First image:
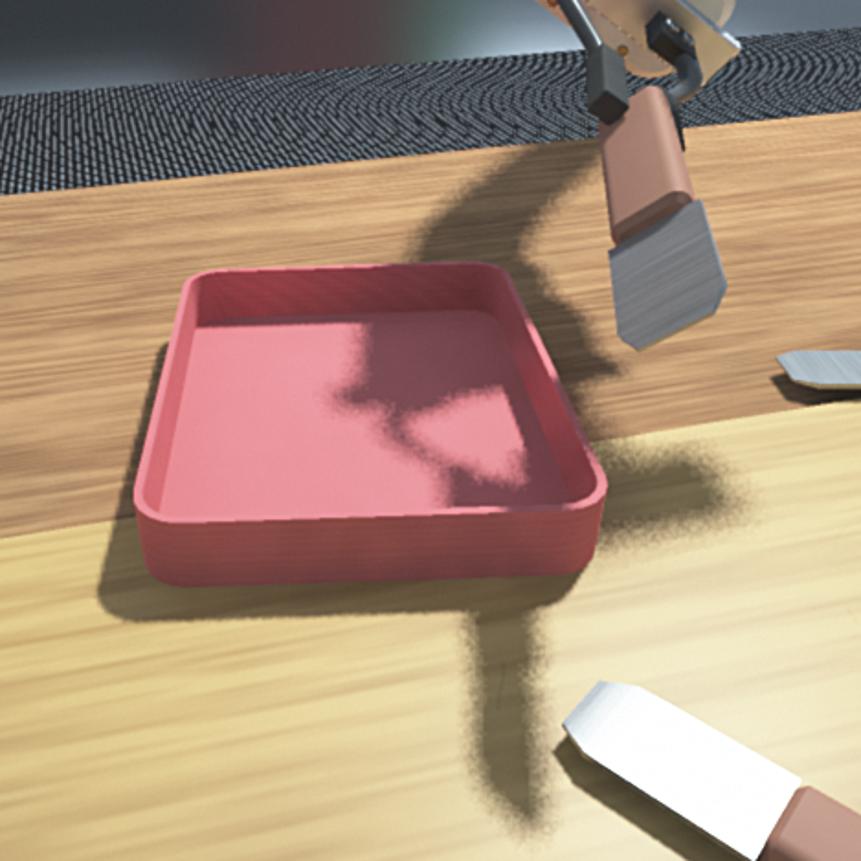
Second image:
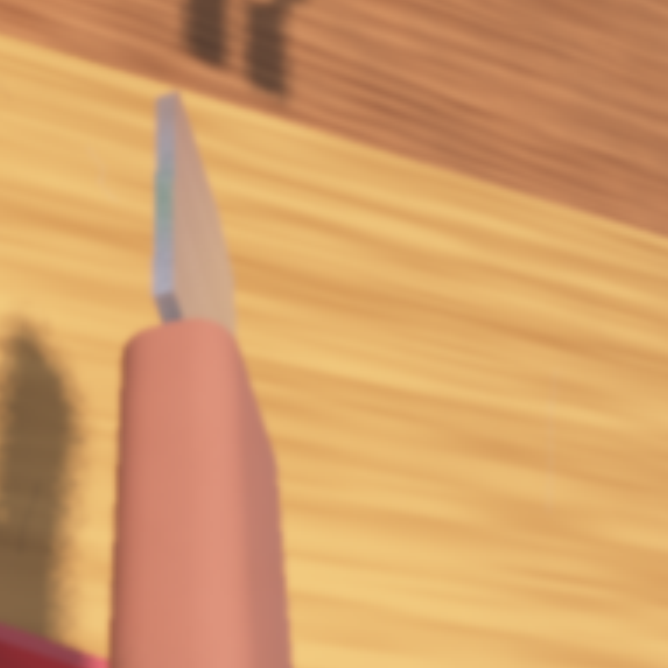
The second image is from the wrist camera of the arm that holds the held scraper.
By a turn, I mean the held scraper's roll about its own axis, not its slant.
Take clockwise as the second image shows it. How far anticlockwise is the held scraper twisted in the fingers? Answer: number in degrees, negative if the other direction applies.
16
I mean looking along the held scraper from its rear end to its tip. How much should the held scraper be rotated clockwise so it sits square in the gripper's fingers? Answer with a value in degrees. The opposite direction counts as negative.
16
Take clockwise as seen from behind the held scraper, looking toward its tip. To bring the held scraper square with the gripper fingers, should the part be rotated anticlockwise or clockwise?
Clockwise
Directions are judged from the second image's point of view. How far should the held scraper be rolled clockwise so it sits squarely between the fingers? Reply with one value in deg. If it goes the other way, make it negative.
16
